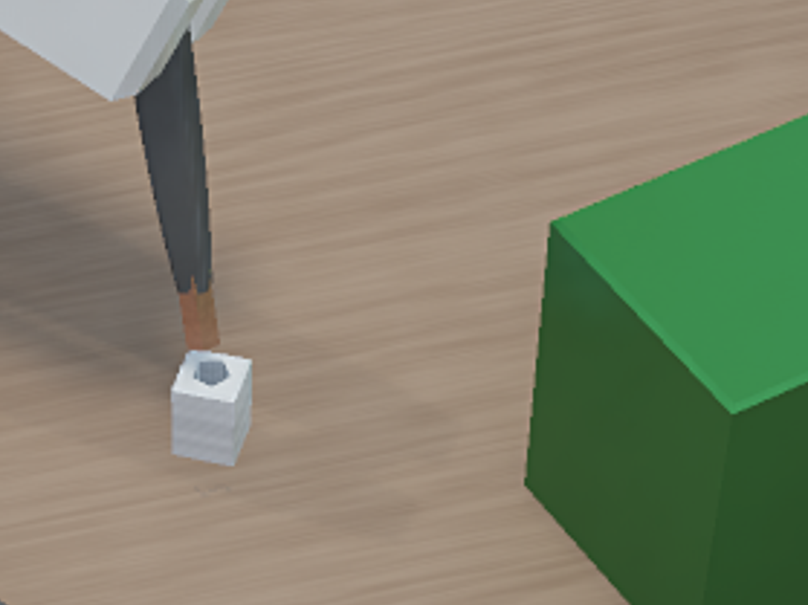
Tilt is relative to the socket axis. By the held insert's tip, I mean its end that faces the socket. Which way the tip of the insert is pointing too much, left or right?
It points too much to the right.
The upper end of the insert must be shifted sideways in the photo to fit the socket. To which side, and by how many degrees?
Right, 8°
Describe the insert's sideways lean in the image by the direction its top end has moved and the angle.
Left, 8°
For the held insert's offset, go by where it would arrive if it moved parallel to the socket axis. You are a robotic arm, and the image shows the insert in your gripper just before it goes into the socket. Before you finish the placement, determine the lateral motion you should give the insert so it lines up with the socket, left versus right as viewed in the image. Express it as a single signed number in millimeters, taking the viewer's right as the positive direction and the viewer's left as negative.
+0.9 mm
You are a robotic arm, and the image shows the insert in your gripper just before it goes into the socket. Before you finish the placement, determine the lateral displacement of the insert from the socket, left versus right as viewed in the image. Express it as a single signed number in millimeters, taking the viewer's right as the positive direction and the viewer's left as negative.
-0.9 mm
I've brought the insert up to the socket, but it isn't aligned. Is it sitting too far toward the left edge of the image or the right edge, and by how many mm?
The left edge, 0.9 mm
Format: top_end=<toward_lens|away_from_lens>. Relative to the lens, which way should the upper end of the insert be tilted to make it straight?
top_end=toward_lens
